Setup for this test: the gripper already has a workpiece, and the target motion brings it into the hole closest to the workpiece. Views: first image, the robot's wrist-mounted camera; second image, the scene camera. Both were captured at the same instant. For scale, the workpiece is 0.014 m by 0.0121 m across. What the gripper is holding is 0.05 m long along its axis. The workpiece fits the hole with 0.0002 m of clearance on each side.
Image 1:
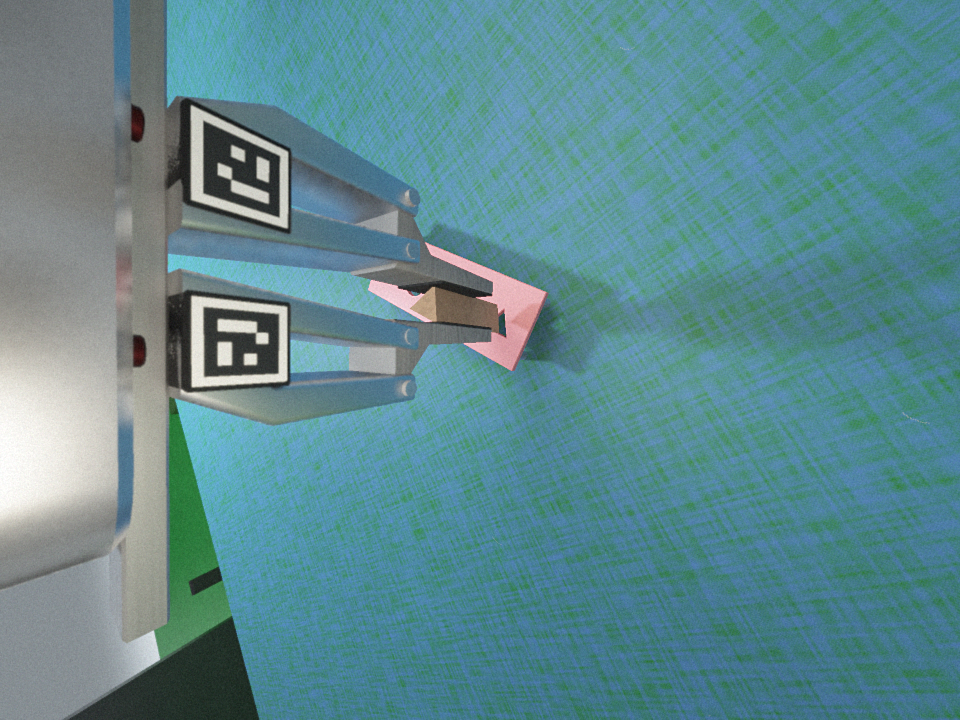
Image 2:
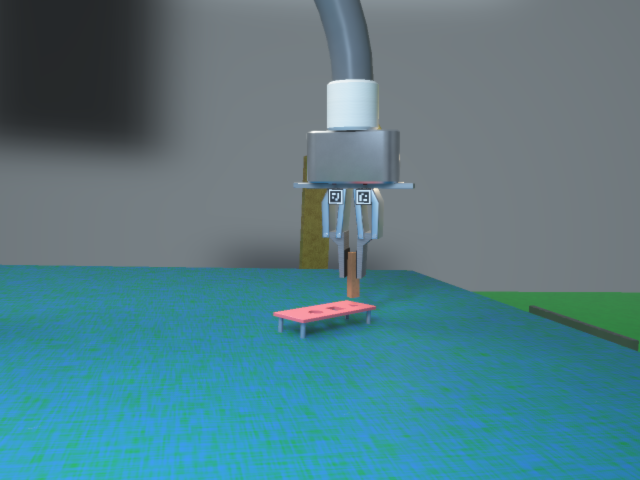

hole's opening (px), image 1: [497, 324]
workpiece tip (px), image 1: [491, 319]
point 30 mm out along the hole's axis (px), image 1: [465, 321]
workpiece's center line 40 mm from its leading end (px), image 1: [442, 309]
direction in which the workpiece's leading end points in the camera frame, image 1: [0.49, 0.00, 0.87]
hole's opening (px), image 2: [353, 305]
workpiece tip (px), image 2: [352, 297]
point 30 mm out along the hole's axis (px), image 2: [354, 278]
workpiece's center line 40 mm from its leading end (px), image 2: [352, 261]
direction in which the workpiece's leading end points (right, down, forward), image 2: [-0.01, 1.00, 0.04]
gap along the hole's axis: 0.87 cm
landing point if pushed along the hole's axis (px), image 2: [352, 304]
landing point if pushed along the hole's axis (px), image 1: [499, 320]
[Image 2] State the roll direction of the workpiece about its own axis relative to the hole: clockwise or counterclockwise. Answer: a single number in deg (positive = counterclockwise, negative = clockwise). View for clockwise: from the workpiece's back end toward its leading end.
0.1
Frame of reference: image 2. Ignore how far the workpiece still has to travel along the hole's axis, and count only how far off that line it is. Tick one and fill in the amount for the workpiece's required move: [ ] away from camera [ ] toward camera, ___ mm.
Toward camera, 1.2 mm
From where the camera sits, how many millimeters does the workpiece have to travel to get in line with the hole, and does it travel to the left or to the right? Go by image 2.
1.5 mm, to the right
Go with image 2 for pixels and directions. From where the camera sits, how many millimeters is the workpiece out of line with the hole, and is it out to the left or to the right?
1.5 mm, to the left
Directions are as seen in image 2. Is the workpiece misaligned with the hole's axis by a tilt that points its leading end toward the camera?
yes
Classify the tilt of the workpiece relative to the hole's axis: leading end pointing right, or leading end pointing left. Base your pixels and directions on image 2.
right
